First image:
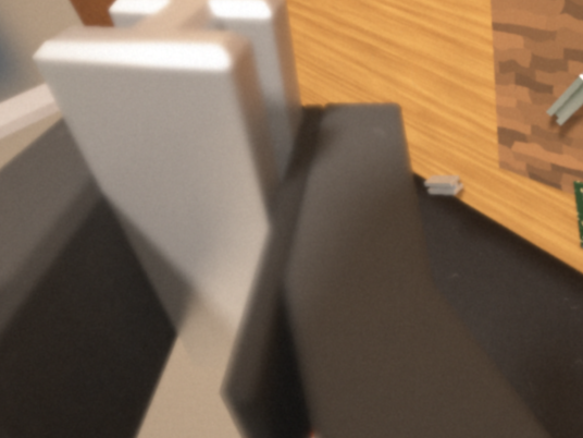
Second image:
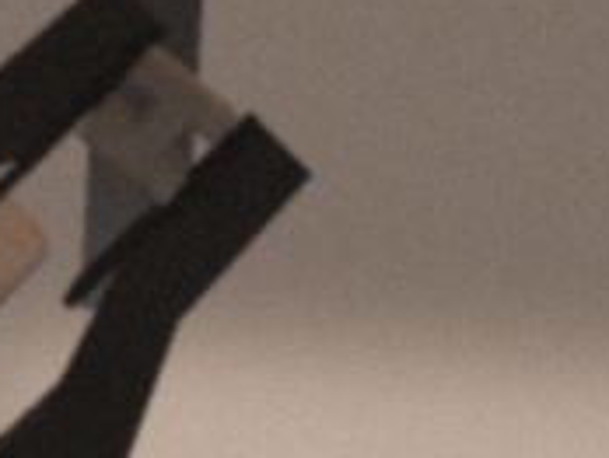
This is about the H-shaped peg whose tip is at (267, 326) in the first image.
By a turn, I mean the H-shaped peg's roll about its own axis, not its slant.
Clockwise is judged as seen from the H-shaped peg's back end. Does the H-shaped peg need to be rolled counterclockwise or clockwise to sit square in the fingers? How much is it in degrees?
Counterclockwise, 5°
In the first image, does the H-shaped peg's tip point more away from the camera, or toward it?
Away
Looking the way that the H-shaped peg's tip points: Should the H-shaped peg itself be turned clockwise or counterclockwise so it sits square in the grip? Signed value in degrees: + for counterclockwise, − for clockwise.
+5
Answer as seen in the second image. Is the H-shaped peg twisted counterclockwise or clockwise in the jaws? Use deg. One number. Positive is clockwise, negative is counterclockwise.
-5
